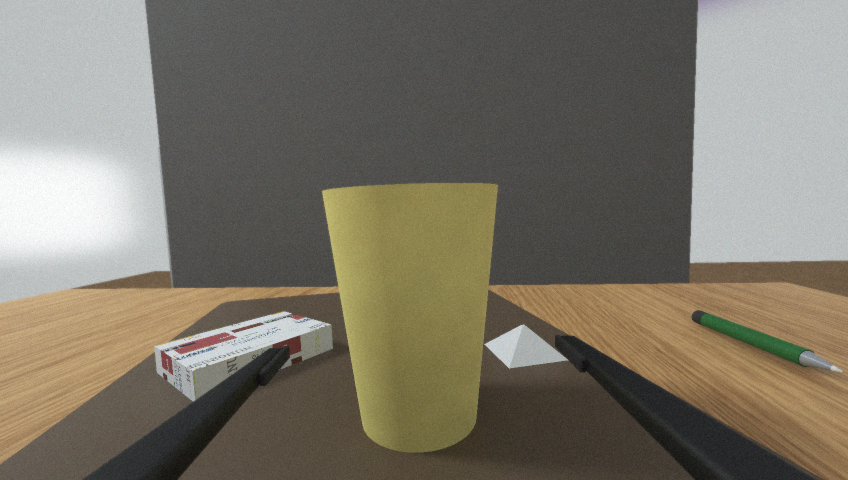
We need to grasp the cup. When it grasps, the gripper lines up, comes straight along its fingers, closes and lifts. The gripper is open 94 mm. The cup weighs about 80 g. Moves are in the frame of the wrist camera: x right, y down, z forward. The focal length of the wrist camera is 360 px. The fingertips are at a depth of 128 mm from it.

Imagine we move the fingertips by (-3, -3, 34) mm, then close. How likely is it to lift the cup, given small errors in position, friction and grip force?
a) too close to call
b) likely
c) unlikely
b
